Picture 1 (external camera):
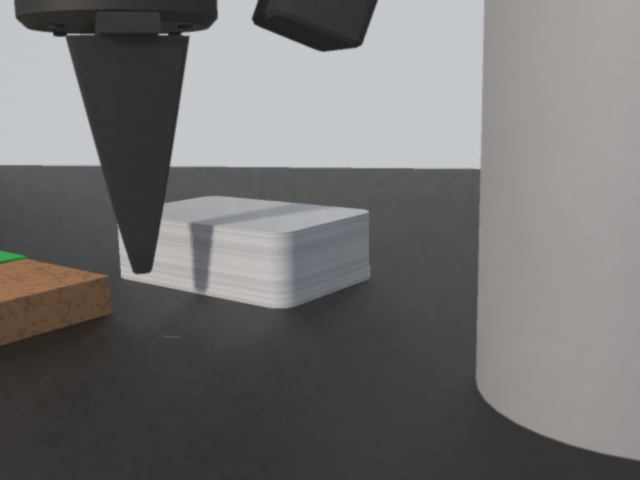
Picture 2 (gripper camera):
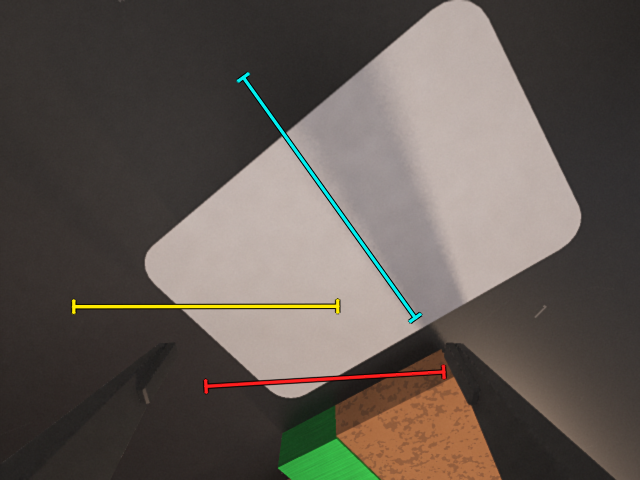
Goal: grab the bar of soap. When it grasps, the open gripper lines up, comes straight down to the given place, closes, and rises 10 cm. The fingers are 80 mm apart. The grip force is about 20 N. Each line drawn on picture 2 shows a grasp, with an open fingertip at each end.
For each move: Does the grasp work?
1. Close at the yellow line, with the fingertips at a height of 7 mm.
No.
